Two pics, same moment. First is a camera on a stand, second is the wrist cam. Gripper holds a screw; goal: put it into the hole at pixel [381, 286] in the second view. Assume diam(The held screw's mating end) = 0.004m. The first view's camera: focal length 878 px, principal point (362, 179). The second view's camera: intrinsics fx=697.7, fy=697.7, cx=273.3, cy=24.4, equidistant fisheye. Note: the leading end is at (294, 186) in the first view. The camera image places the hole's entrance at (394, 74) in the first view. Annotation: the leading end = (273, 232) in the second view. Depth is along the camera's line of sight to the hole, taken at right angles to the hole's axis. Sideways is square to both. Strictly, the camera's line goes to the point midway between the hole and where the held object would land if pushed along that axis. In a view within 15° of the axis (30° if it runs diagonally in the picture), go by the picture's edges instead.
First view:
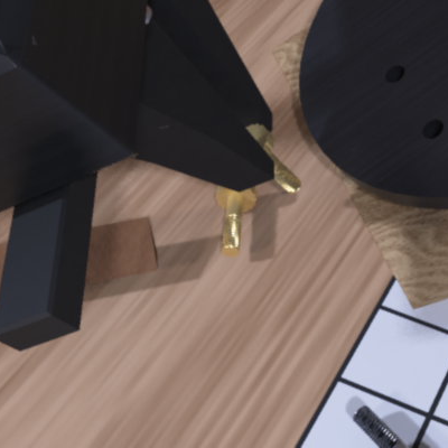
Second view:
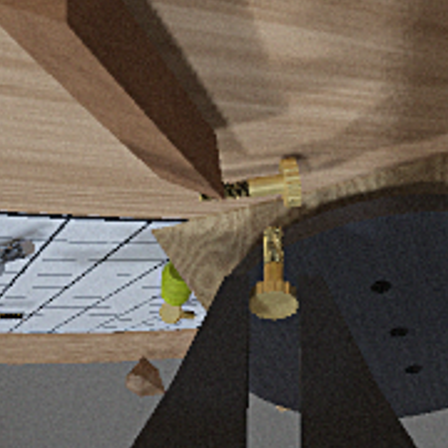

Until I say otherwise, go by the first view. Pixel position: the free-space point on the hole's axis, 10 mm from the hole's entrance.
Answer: (376, 49)
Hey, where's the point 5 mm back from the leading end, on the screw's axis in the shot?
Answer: (283, 175)
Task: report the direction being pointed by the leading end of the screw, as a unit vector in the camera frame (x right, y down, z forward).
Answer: [0.45, 0.50, 0.74]
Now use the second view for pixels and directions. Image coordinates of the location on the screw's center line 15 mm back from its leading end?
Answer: (273, 288)
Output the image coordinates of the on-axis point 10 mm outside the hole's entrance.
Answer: (385, 319)
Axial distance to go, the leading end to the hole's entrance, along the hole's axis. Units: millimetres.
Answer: 5 mm
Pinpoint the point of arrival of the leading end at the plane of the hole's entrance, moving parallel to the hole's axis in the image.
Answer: (273, 214)
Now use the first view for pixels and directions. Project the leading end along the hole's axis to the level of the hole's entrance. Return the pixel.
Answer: (305, 197)
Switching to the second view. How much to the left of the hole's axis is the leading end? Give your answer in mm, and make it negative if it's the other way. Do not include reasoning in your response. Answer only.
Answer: 23
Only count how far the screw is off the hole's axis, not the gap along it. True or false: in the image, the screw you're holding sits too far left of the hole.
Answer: True
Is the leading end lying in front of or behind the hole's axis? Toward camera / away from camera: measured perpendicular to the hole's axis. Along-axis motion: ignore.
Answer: in front
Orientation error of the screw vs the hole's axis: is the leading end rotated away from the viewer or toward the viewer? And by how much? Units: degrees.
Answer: 0.0 degrees
